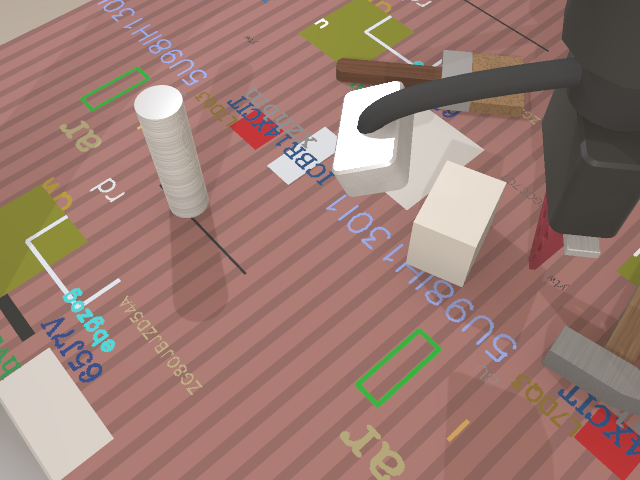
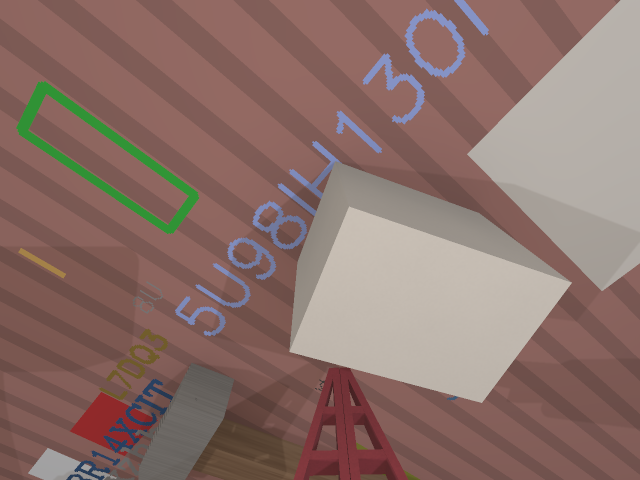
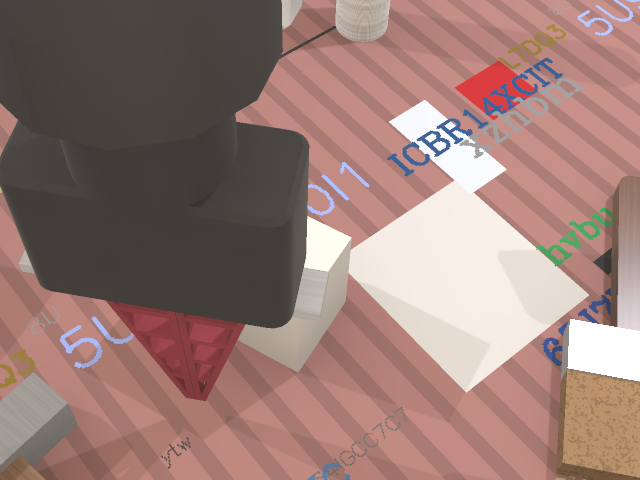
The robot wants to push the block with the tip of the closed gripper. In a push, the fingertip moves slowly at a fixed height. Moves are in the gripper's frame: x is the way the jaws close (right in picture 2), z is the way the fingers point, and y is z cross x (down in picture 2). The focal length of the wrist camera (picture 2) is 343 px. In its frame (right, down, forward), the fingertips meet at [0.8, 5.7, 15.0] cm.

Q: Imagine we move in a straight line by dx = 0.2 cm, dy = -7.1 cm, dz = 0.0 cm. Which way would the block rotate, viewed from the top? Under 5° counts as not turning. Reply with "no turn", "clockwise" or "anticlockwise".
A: clockwise

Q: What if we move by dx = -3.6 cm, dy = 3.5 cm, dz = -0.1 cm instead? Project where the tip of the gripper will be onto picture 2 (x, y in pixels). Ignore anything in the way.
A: [262, 430]
